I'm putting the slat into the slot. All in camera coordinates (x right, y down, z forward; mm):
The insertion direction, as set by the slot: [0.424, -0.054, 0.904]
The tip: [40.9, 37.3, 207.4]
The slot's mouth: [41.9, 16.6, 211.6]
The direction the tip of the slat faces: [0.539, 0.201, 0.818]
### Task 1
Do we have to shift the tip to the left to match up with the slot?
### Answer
yes
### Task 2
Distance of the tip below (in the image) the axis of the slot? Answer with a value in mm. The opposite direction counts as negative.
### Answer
20.4
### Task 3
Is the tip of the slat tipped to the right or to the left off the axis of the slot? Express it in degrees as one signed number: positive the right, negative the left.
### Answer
8
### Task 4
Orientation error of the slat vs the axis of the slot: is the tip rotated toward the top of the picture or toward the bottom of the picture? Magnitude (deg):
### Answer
14 deg down
